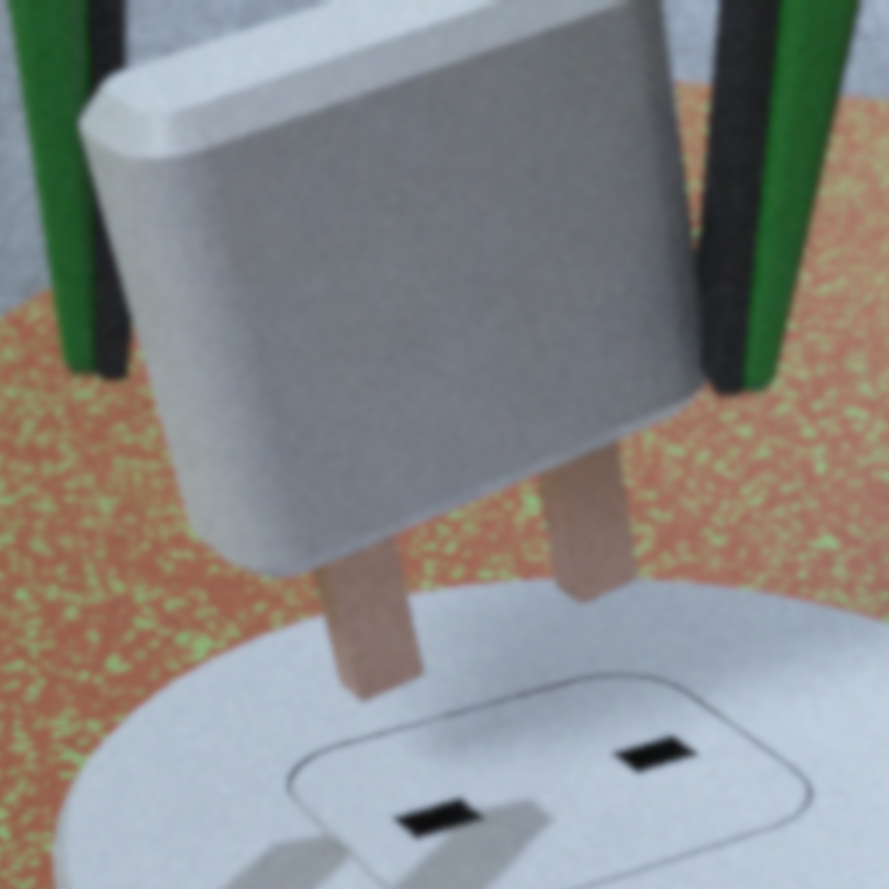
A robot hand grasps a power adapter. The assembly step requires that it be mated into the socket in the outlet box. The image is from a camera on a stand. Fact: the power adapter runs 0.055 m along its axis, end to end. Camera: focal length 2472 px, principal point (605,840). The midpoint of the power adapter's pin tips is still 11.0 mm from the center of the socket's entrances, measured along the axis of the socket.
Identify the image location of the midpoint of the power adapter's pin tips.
(493,634)
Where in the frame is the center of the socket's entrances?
(549,785)
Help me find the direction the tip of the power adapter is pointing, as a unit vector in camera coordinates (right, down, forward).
[0.14, 0.79, 0.60]
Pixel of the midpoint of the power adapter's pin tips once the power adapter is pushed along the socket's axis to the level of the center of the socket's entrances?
(494,744)
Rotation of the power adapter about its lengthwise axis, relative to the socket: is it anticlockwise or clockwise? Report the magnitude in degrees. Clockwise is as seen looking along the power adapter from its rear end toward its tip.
0°
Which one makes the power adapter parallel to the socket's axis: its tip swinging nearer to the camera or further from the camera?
Nearer
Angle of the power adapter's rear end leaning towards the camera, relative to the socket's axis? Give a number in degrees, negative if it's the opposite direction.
6
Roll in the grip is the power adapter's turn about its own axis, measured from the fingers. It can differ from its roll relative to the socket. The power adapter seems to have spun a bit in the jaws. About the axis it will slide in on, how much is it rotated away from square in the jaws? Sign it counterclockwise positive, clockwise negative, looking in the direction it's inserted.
25°
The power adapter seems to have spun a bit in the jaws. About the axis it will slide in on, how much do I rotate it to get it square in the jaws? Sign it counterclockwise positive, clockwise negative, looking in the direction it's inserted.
-25°
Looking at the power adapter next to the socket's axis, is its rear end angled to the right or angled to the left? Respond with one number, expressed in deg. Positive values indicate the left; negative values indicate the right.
9
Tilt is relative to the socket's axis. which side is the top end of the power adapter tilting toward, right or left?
left
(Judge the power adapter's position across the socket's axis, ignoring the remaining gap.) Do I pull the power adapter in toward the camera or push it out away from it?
Pull it in toward the camera, 8 mm.
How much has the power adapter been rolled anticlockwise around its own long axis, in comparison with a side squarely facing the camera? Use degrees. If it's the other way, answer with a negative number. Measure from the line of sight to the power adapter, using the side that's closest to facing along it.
24
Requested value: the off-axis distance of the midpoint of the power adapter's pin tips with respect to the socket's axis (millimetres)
9
